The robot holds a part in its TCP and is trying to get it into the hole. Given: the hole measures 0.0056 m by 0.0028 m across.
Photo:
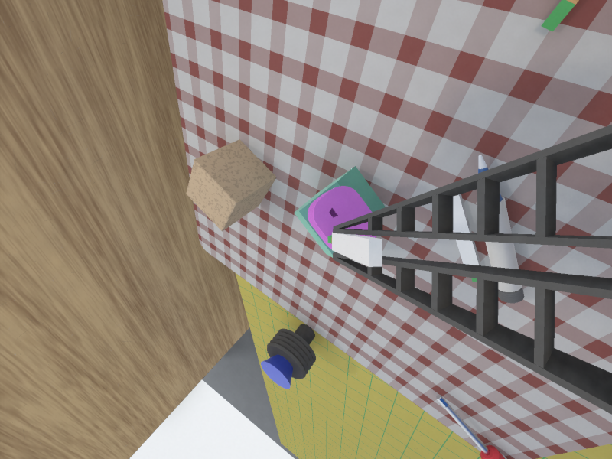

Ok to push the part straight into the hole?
No. Twist the part 38° anticlockwise, as seen from its rear end. Shift the part 0.003 m to the right and 0.014 m toward the top of the picture. Then push it straight in.
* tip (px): (329, 239)
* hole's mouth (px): (333, 213)
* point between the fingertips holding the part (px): (336, 242)
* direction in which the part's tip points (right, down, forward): [-0.13, -0.01, 0.99]
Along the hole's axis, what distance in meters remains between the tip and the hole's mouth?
Can't tell exactly when looking along the axis: probably 0.000 to 0.008 m. A look from the side would settle it.
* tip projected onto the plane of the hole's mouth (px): (328, 238)
